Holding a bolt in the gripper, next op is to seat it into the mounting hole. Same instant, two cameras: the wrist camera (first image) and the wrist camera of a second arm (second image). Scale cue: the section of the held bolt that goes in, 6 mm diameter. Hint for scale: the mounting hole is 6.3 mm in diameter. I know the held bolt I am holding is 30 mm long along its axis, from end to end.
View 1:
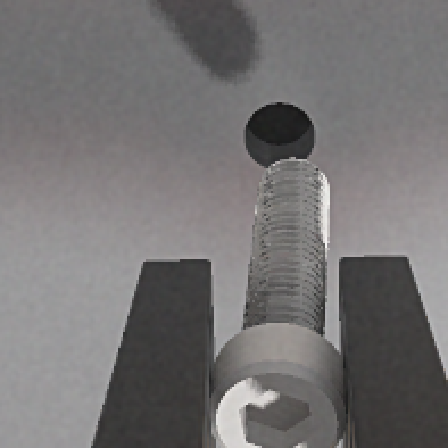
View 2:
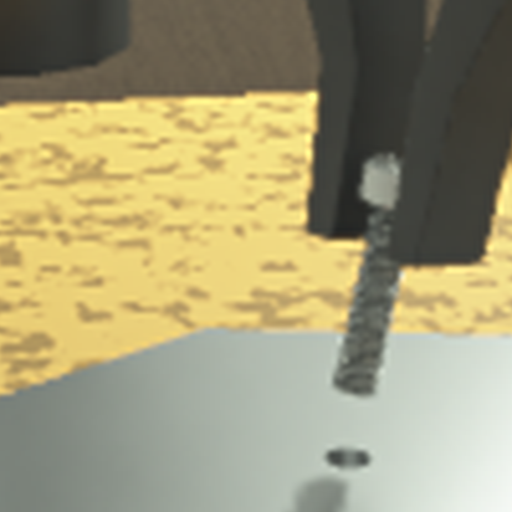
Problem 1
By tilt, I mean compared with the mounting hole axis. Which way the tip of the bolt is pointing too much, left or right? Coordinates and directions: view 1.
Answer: It points too much to the right.
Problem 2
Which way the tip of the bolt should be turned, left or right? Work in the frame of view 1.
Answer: It should be turned to the left.
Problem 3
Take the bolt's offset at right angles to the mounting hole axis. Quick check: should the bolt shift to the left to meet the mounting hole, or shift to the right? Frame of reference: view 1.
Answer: It should shift to the left.
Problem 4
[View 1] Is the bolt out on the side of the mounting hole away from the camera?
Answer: Yes
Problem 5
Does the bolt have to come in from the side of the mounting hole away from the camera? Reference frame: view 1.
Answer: Yes
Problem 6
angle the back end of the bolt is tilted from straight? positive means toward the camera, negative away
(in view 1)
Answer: -11°
